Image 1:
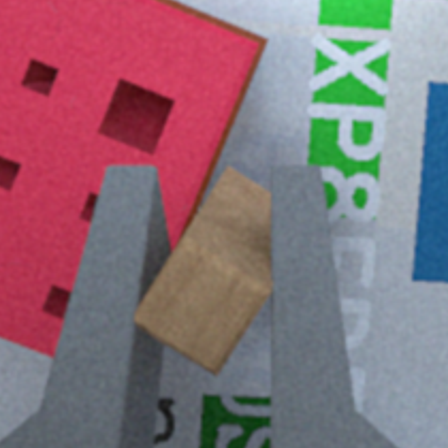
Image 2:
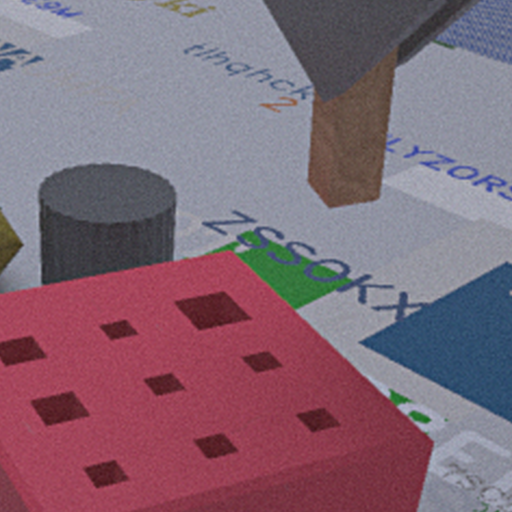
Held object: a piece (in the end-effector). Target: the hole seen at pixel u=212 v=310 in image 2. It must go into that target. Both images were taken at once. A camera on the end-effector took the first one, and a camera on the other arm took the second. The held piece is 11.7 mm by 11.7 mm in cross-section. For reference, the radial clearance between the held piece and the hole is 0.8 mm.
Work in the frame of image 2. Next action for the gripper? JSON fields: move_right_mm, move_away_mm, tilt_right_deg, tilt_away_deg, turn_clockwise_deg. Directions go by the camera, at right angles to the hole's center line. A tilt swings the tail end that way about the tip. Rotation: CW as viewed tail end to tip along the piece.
{"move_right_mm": -25.2, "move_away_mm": -10.1, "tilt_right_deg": 3, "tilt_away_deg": 3, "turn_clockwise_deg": -10}

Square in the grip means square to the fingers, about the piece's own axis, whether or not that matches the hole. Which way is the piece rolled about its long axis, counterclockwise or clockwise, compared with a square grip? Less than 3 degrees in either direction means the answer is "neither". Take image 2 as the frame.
clockwise
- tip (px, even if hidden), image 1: (238, 207)
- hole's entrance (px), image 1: (136, 116)
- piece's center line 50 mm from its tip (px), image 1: (207, 288)
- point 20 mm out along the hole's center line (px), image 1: (121, 126)
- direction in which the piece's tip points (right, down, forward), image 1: [0.03, -0.04, 1.00]
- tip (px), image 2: (342, 194)
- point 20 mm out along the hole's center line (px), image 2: (218, 225)
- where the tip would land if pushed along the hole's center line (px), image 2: (326, 299)
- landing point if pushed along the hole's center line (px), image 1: (238, 182)
